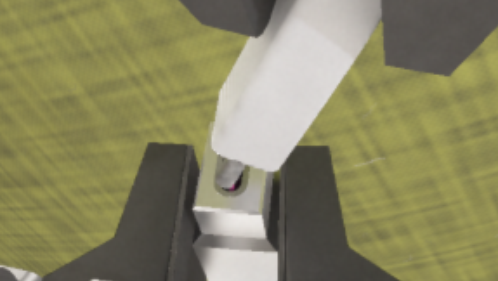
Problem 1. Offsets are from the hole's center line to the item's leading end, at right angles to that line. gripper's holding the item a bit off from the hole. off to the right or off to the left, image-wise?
to the left
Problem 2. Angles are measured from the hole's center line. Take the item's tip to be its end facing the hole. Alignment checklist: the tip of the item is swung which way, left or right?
left
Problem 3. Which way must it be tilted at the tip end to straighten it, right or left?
right
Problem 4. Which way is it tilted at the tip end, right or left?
left
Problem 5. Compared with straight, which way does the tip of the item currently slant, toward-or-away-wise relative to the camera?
Toward the camera
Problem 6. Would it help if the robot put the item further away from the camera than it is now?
Yes
